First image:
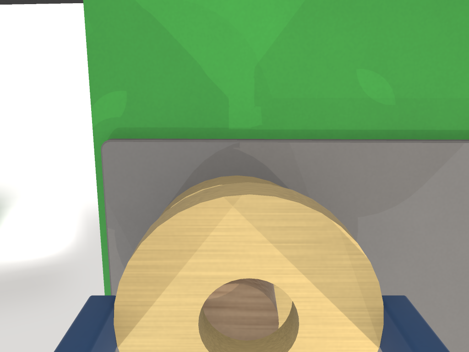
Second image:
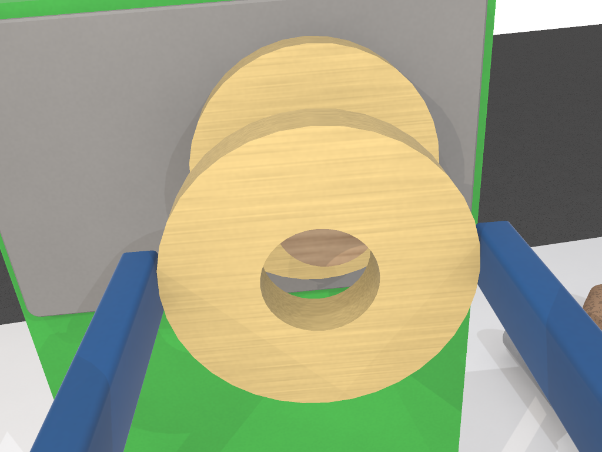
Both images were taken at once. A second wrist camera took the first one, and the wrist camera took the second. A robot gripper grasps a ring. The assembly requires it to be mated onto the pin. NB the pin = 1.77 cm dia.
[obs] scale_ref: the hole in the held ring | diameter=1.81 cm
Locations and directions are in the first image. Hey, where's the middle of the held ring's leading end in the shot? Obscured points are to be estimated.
[247, 300]

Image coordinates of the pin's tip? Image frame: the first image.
[235, 323]

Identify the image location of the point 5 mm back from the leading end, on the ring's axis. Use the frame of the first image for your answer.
[247, 313]

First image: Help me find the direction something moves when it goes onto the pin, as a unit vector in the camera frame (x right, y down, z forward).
[0.02, -0.23, 0.97]

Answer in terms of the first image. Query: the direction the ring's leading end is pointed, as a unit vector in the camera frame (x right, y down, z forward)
[0.00, -0.23, 0.97]

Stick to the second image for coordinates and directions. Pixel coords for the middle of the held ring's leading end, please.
[315, 253]

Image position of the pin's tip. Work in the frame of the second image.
[327, 219]

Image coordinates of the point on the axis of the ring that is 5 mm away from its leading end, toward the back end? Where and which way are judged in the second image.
[318, 268]

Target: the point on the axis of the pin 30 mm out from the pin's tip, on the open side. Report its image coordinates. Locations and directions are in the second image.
[358, 334]

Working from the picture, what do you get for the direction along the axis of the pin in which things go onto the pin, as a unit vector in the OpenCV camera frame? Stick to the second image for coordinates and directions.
[-0.07, -0.45, 0.89]

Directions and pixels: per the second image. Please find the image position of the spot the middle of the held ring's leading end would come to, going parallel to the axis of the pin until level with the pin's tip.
[315, 251]

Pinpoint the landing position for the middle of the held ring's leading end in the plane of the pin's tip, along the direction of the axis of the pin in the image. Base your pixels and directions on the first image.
[247, 298]

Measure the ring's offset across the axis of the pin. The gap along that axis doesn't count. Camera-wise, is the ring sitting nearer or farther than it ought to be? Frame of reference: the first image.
nearer

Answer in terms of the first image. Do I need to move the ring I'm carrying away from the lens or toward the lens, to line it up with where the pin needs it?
I need to move it away from the lens.

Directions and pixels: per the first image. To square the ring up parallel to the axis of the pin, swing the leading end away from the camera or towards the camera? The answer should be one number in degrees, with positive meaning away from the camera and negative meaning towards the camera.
0

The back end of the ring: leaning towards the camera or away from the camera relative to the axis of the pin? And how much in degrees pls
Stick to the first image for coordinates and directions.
0°

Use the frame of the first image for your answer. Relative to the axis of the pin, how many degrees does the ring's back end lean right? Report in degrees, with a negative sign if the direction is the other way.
1

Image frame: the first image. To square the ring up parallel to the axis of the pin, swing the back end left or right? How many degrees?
left, 1°
